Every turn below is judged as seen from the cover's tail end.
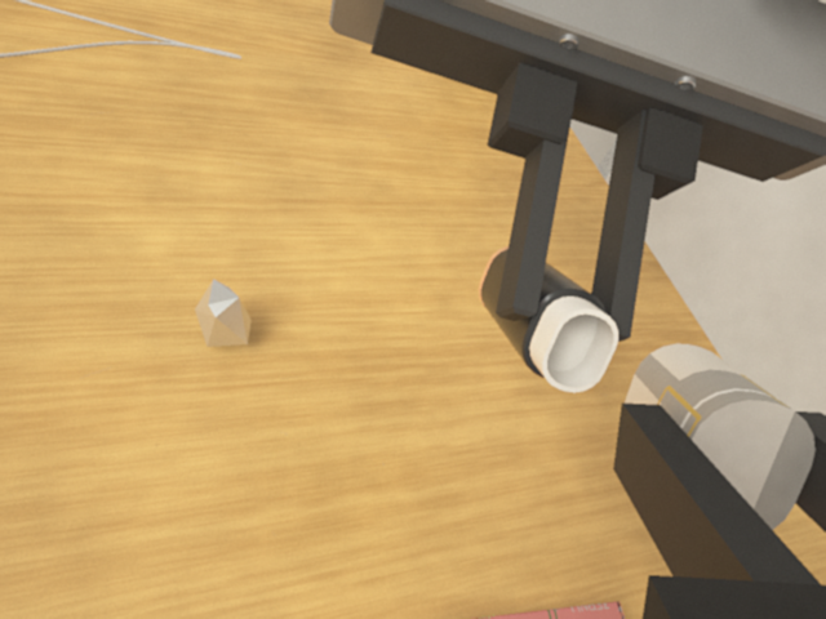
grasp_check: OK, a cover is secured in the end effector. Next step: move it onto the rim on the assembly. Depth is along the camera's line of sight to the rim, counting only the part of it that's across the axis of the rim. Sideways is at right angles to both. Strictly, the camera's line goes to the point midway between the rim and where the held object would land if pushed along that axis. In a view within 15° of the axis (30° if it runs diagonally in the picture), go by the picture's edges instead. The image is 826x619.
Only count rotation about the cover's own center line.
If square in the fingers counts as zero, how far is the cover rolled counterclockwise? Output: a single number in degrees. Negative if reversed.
-11.0
